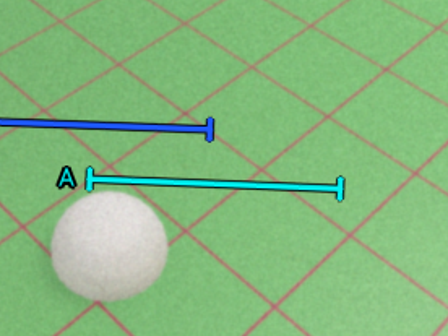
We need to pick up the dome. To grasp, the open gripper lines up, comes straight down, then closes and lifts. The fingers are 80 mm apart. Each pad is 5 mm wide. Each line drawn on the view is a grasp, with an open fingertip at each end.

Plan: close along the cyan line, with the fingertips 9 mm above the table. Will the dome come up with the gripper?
No
